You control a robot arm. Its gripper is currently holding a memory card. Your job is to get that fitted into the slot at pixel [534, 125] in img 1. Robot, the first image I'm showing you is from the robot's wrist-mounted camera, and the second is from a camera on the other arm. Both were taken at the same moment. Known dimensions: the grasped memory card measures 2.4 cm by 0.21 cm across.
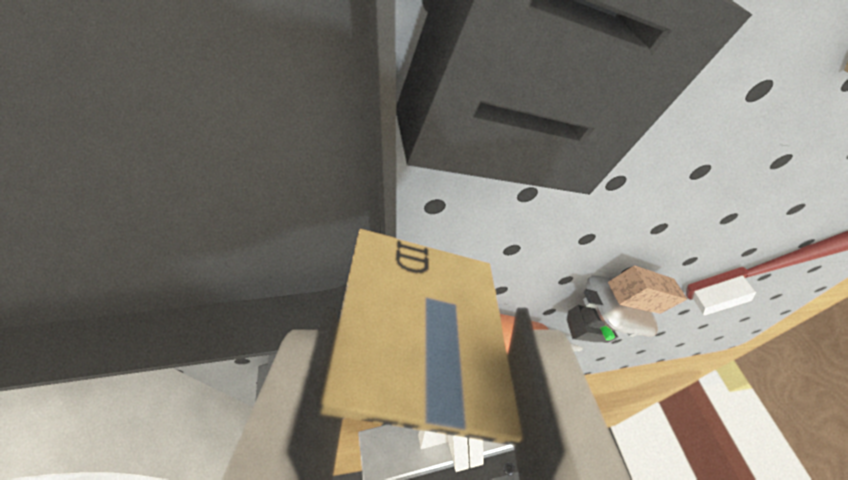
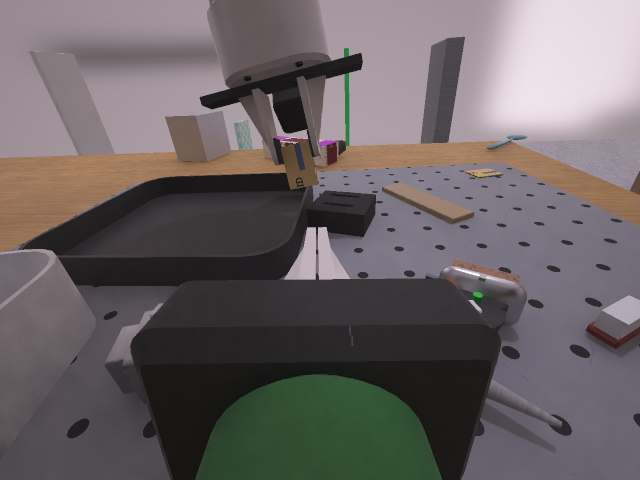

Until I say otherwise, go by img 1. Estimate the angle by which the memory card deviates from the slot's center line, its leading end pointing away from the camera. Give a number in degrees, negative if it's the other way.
+17
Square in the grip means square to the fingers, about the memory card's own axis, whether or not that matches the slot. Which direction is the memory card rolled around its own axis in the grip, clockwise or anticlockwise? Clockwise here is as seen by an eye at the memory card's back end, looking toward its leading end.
Clockwise
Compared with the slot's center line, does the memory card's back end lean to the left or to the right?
Left
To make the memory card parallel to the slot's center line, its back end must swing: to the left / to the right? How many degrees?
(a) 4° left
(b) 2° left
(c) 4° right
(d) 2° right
c
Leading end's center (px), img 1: (425, 250)
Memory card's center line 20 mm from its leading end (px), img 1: (425, 342)
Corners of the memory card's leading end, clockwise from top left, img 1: (360, 228), (489, 262), (485, 270), (357, 237)
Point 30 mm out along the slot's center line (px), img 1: (600, 248)
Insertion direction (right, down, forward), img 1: [-0.17, -0.79, 0.59]
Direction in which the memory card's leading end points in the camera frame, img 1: [0.00, -0.62, 0.78]
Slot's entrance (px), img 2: (337, 204)
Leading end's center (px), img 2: (304, 187)
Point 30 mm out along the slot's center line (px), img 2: (336, 167)
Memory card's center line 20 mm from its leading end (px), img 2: (298, 160)
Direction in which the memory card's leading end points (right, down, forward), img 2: [0.21, 0.95, 0.23]
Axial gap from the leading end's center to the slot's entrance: 19 mm
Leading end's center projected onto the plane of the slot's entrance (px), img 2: (306, 210)
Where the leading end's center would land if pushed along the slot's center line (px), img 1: (409, 175)
